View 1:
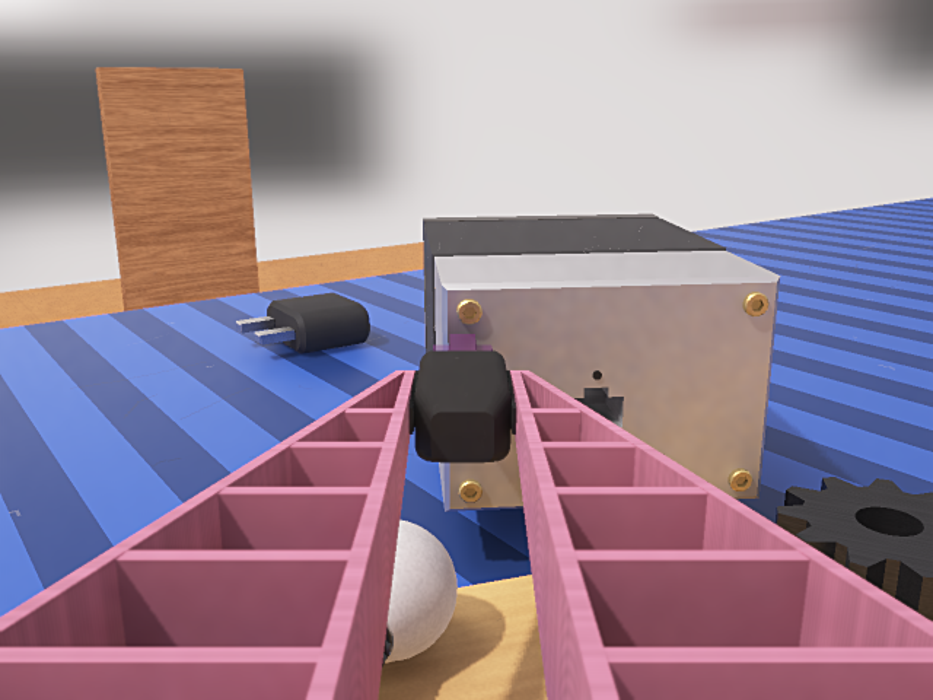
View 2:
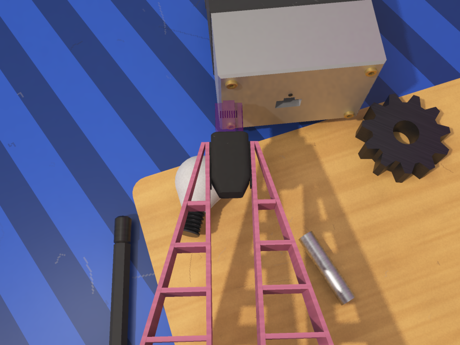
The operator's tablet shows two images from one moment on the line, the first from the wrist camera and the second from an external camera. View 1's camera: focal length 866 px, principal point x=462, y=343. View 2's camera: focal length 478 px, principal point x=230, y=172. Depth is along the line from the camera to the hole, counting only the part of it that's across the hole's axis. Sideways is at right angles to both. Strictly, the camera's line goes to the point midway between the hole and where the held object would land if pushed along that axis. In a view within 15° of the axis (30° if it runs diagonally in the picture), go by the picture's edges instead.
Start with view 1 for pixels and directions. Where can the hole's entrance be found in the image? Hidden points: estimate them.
x=595, y=412
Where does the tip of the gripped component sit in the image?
x=462, y=360
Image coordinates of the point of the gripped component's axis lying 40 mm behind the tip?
x=462, y=436
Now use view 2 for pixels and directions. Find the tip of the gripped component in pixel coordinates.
x=228, y=106
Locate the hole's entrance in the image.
x=288, y=103
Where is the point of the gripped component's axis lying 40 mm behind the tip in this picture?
x=231, y=194
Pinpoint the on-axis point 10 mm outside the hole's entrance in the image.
x=291, y=122
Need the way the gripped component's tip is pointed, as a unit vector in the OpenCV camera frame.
[-0.03, -0.94, 0.35]
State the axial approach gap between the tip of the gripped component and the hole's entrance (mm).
6 mm
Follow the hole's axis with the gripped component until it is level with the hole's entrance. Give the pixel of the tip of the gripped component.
x=227, y=93
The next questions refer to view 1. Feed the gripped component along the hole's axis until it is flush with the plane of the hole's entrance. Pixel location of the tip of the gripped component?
x=460, y=352
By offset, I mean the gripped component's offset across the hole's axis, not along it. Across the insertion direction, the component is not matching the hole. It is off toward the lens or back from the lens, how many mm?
Toward the lens, 25 mm.
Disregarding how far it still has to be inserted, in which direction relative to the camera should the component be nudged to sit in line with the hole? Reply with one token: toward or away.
away
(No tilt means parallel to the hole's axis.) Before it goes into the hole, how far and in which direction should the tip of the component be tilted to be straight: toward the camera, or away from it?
2° toward the camera
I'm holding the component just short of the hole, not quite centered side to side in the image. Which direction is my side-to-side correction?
Rightward.
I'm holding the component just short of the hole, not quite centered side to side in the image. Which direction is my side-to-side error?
Leftward.
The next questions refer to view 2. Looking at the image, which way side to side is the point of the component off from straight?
Right
